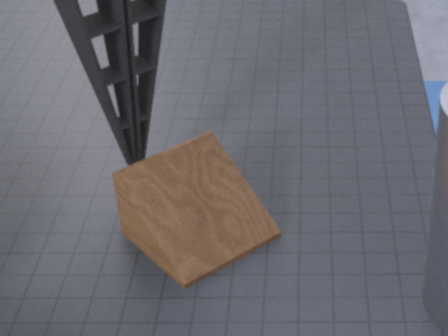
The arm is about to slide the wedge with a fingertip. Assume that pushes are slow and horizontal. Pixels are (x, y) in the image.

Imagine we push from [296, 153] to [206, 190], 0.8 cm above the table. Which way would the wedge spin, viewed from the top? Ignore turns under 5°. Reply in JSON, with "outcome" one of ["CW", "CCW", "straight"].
{"outcome": "CCW"}
